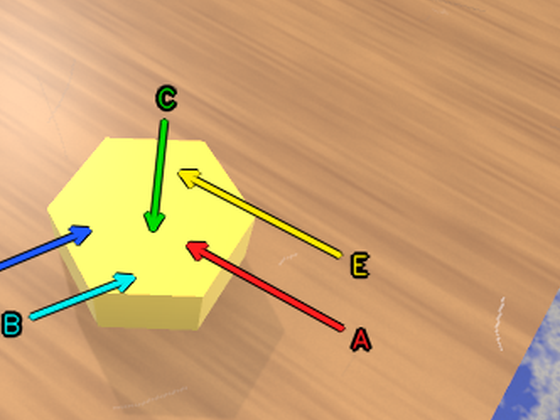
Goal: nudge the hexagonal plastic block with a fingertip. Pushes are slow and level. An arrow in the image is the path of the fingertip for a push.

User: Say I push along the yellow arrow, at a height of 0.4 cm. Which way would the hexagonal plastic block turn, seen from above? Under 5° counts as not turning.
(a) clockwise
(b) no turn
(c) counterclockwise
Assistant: c
